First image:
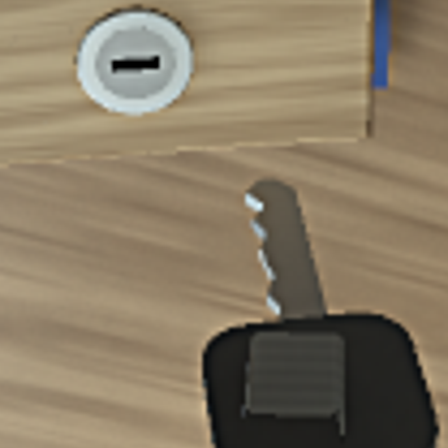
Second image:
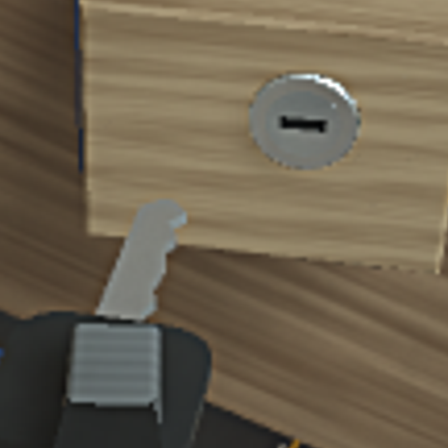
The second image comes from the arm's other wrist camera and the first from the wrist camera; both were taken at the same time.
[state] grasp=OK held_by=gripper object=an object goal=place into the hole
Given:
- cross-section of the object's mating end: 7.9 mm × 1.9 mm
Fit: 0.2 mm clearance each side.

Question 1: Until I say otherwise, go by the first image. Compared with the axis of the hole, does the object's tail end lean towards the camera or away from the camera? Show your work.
Tip at (266, 184)
30 mm back along its center line: (297, 313)
If it were straight, that would be at (289, 305)
The difference has a component of 9.2 px away from the camera
At about 5.76 px/mm, that's 9.2 / 5.76 = 1.6 mm
Its tail end leans asin(1.6 / 30) = 3° that way, so its tip points towards the camera
Answer: Away

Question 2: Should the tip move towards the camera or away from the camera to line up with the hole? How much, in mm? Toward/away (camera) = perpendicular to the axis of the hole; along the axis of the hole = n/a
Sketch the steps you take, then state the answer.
The first image: tip at (266, 184), hole at (135, 64)
The second image: tip at (168, 204), hole at (303, 124)
Let g be the gap along the axis, d the offset away from the first image's camera, and s the offset to the right in the first image
s ≈ 18.8 mm
In the first image it looks 19.1 mm out along the axis: 0.47 g + 0.88 d - 0.07 s = 19.1
In the second image it looks 16.1 mm out along the axis: 0.53 g - 0.84 d + 0.1 s = 16.1
Solving: g = 34.4 mm, d = 4.8 mm
Answer: 4.8 mm towards

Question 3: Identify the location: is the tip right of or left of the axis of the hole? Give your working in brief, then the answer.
Tip at (266, 184), hole at (135, 64)
Gap along the axis ≈ 34.2 mm
Pushed straight in, it lands at (247, 76)
Its miss has a component of 109.5 px right
Scale that way ≈ 5.83 px/mm
Offset = 109.5 / 5.83 = 18.8 mm
Answer: Right

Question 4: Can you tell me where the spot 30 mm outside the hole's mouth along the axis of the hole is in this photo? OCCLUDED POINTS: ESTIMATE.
(139, 157)

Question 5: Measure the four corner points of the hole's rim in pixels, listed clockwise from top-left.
(110, 60), (159, 56), (160, 68), (111, 72)

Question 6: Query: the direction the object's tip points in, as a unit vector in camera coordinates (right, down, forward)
[-0.18, -0.61, 0.77]

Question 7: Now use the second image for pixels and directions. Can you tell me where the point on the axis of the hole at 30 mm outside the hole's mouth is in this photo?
(287, 221)

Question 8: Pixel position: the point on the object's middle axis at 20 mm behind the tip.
(140, 275)

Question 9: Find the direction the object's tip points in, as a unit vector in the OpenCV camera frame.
[0.20, -0.54, 0.81]

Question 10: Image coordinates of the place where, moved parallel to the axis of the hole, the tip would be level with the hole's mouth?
(199, 95)

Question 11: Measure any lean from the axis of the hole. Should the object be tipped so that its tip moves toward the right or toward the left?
Its tip should move toward the left.

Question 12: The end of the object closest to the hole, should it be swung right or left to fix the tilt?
It should be swung left.

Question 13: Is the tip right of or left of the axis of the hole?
Left

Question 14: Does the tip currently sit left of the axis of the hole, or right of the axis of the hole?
Left
